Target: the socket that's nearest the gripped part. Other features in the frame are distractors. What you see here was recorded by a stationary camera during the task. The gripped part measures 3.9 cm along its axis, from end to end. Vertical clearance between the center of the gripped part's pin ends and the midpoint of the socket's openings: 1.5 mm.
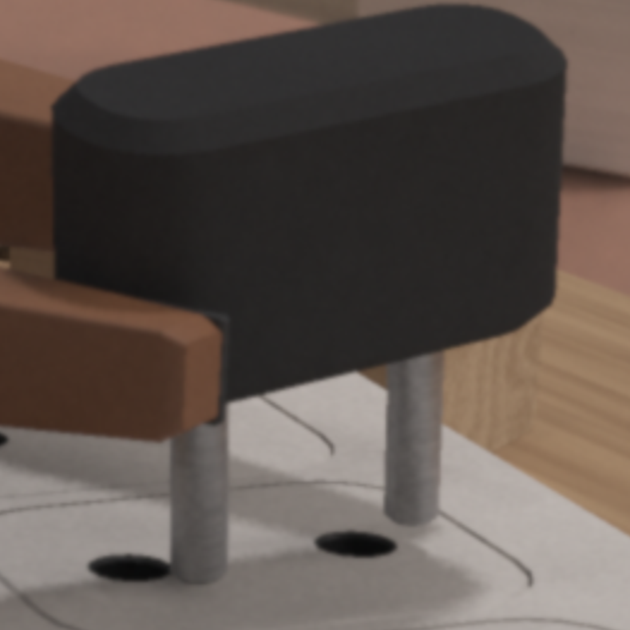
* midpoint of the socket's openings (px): (244, 555)
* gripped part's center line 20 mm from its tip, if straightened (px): (320, 291)
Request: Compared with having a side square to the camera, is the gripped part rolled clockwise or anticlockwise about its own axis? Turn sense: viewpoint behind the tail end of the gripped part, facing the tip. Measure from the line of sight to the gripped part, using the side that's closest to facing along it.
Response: anticlockwise
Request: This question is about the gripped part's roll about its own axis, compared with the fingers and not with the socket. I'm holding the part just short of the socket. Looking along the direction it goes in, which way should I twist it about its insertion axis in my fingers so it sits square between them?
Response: Counterclockwise
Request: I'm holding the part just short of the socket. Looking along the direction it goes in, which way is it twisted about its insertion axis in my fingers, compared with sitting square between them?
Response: Clockwise
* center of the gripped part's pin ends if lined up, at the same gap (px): (245, 537)
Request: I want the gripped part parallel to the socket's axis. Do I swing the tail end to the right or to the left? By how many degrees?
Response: right, 2°
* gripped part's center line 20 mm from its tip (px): (310, 304)
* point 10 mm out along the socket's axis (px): (251, 431)
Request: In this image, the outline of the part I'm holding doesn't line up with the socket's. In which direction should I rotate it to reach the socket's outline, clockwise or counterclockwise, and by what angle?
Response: Clockwise, 6°.
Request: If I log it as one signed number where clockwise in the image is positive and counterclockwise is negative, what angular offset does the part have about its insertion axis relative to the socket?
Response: -6°
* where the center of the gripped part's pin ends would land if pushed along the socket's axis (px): (305, 563)
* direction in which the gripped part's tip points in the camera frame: [-0.02, 0.90, 0.43]
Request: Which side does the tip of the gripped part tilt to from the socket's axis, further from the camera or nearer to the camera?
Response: further
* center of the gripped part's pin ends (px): (306, 545)
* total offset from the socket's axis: 0.5 cm
